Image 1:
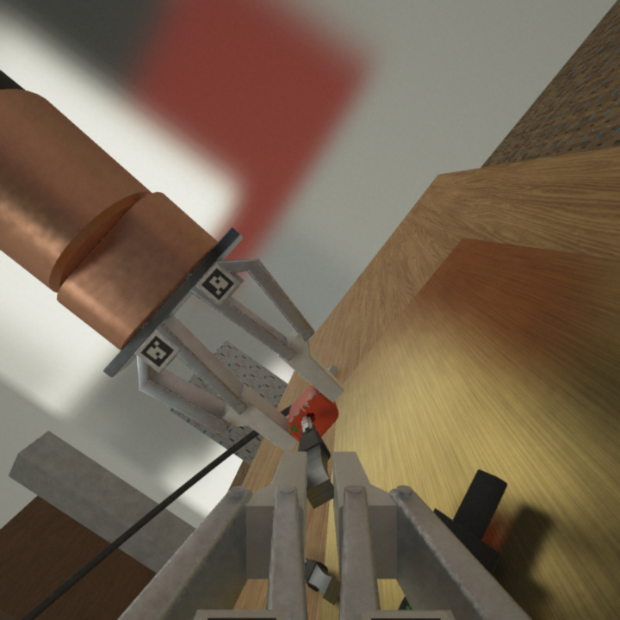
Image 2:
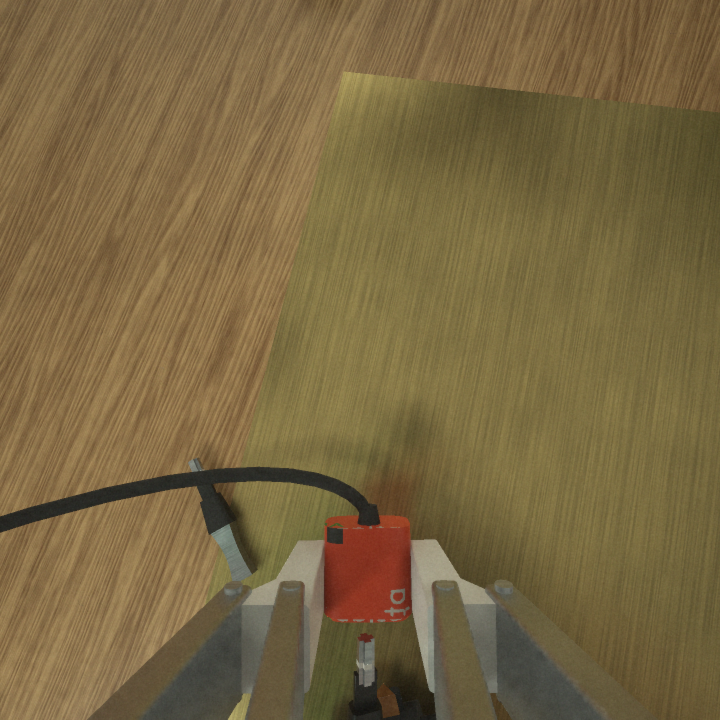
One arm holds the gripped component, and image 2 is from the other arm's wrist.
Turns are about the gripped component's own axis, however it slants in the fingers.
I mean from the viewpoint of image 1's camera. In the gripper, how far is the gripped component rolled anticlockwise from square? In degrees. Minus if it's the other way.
27.2
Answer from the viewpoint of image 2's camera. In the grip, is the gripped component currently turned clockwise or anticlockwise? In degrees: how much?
27.2 degrees clockwise
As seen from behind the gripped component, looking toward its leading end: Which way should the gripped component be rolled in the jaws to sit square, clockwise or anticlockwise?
Clockwise
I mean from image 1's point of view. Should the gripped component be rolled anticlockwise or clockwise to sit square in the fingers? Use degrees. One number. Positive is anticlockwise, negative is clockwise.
-27.2
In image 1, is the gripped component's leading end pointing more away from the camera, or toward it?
Away
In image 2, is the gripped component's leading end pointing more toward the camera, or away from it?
Toward
